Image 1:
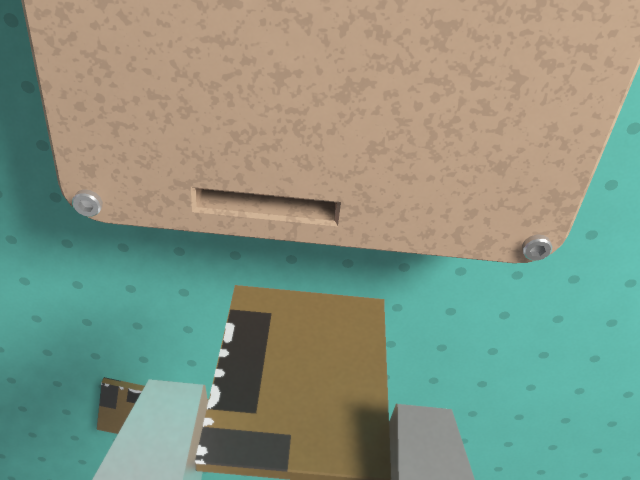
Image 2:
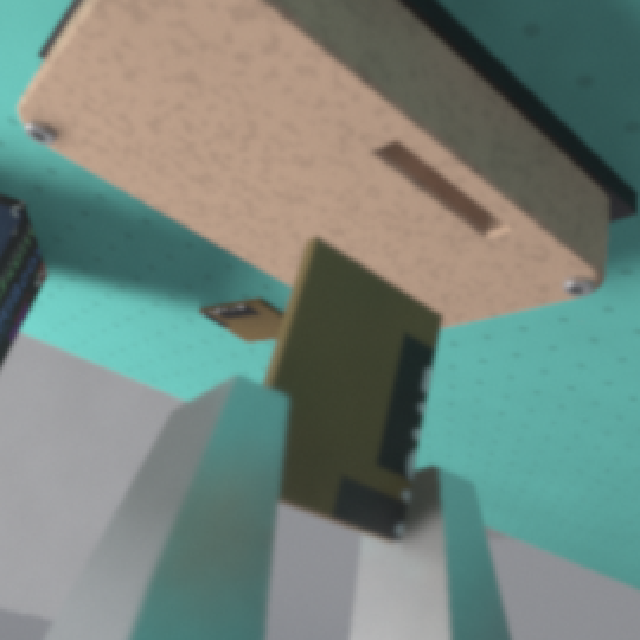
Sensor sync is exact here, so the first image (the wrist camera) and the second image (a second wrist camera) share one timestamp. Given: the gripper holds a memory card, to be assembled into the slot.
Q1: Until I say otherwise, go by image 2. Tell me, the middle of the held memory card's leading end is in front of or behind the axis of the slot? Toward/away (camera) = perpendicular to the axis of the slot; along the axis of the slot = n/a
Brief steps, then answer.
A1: Image 2: leading end at (379, 278), slot at (444, 193)
Image 1: leading end at (309, 295), slot at (265, 207)
Let g be the gap along the axis, d the offset away from image 2's camera, and s the offset to the right in image 2
s ≈ -6.7 mm
In image 2 it looks 13.2 mm out along the axis: 0.82 g + 0.58 d + 0.02 s = 13.2
In image 1 it looks 12.6 mm out along the axis: 0.59 g - 0.56 d + 0.58 s = 12.6
Solving: g = 21.2 mm, d = -7.1 mm
Answer: in front

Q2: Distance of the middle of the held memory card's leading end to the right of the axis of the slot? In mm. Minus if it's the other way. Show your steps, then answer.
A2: Leading end at (379, 278), slot at (444, 193)
Gap along the axis ≈ 21.3 mm
Pushed straight in, it lands at (408, 158)
Its miss has a component of 43.1 px to the left
Scale that way ≈ 6.4 px/mm
Offset = 43.1 / 6.4 = 6.7 mm
Answer: -6.7
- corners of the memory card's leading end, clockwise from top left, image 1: (235, 284), (384, 298), (382, 307), (235, 293)
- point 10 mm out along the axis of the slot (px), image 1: (258, 240)
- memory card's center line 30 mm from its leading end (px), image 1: (294, 461)
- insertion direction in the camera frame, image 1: [0.05, -0.62, 0.78]
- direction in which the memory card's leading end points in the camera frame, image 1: [0.05, -0.62, 0.78]
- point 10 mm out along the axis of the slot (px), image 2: (434, 245)
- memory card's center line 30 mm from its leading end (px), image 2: (325, 499)
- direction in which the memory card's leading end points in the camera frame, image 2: [0.23, -0.85, 0.47]
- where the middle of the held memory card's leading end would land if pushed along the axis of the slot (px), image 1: (316, 217)

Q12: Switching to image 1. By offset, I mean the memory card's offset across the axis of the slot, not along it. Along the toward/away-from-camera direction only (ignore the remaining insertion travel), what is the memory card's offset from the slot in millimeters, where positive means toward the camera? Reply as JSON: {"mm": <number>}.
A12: {"mm": -0.7}
